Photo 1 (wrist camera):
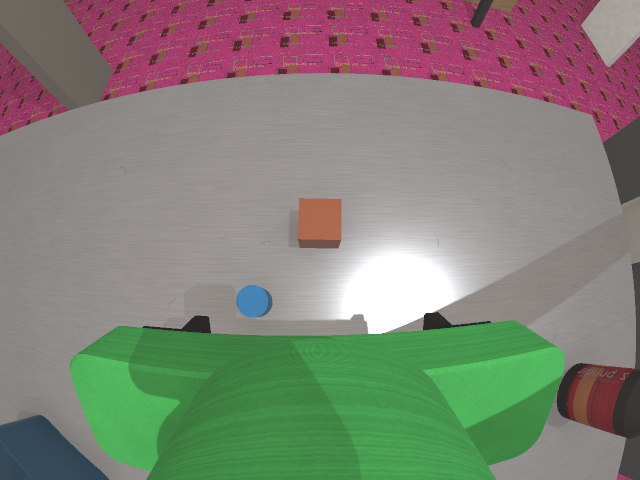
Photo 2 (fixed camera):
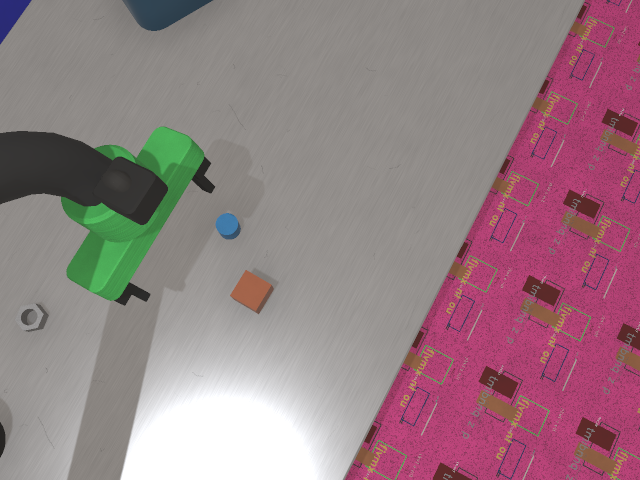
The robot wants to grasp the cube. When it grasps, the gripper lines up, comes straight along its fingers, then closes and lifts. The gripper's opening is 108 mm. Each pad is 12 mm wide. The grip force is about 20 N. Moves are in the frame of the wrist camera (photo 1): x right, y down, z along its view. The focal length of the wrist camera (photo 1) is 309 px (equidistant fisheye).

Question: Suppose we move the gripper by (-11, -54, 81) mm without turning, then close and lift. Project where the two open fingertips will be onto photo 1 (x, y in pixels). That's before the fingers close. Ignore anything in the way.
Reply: (232, 226) and (374, 224)

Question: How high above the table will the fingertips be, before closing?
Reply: 20 mm

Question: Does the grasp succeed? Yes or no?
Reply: Yes
